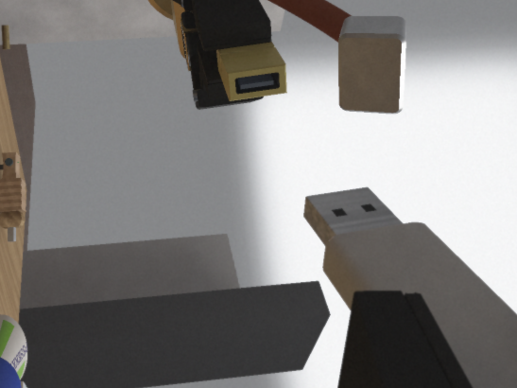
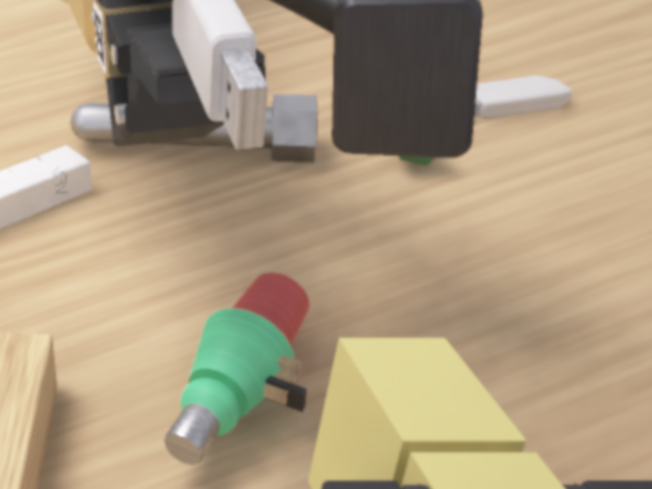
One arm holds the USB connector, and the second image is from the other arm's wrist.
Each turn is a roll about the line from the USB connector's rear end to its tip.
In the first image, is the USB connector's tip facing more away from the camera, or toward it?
Away
